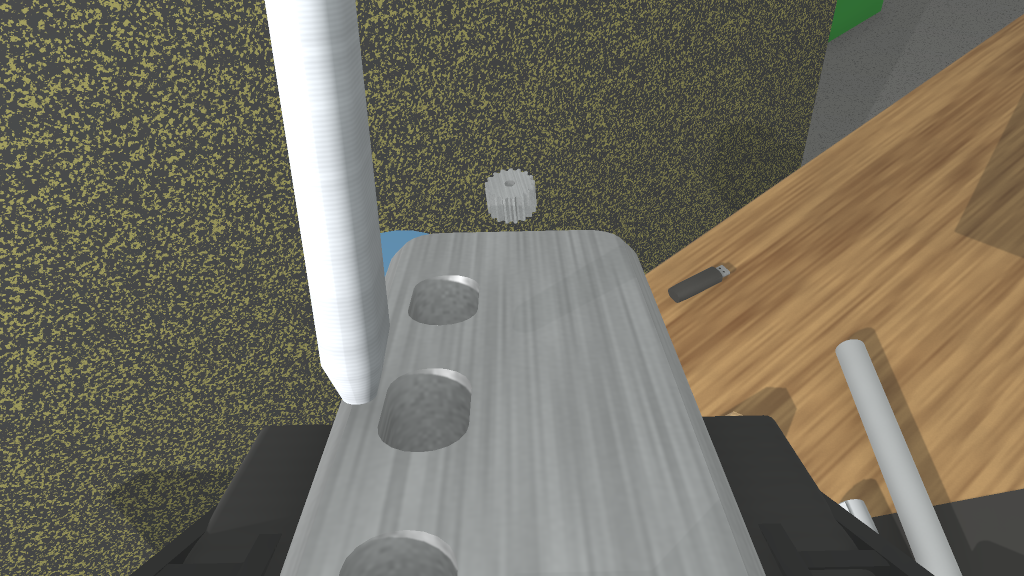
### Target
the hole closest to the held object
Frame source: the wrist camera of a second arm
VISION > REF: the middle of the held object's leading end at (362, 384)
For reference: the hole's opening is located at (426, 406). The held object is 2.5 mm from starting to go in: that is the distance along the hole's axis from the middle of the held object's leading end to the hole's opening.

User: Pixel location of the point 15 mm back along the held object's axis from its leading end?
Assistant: (340, 216)
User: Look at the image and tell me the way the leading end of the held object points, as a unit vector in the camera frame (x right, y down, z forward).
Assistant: [0.03, 0.90, 0.44]
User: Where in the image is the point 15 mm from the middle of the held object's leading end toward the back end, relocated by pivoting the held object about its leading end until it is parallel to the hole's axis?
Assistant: (342, 214)
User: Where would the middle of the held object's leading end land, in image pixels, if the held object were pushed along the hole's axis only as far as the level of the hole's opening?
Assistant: (365, 408)
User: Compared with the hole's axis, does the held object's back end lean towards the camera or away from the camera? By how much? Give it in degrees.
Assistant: towards, 1°
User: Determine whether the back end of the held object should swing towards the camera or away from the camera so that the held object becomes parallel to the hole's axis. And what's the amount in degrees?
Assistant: away, 1°
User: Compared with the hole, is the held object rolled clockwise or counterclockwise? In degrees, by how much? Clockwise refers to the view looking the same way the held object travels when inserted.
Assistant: counterclockwise, 1°
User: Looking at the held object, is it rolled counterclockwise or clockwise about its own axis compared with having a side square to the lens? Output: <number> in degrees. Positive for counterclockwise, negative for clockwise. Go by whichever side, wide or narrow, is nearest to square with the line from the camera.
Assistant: -12
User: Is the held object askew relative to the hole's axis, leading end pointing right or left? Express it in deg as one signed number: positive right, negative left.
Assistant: 0
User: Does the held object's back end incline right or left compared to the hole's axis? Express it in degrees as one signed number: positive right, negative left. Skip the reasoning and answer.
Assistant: 0
